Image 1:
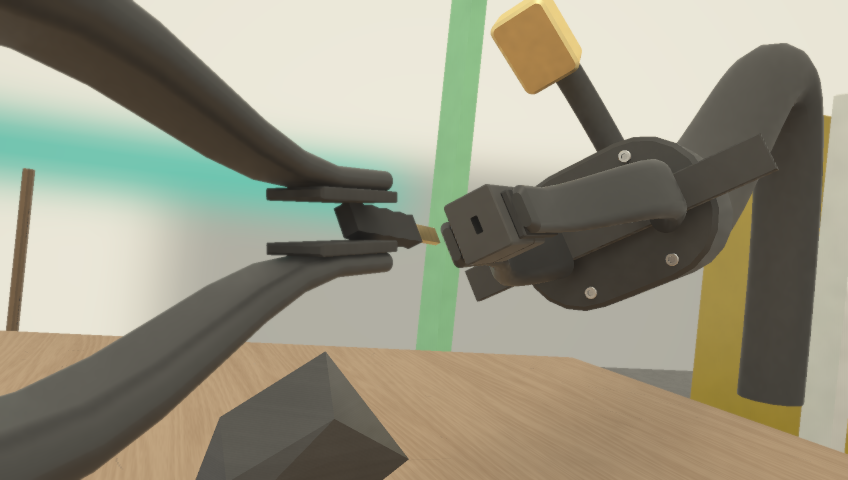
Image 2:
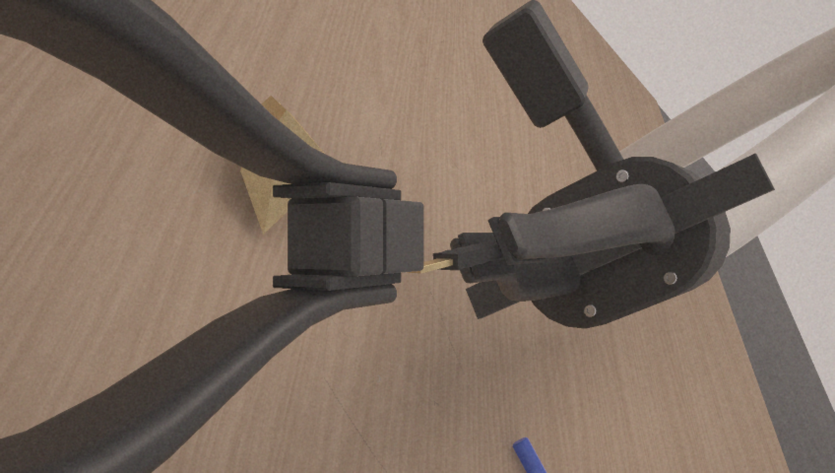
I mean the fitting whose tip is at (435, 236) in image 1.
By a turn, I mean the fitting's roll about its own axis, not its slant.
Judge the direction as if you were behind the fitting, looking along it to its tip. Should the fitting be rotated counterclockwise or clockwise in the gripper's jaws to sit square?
Clockwise
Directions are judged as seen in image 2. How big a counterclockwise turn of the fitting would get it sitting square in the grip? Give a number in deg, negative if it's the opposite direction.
+25
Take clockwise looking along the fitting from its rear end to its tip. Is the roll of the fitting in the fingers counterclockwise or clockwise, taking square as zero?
Counterclockwise
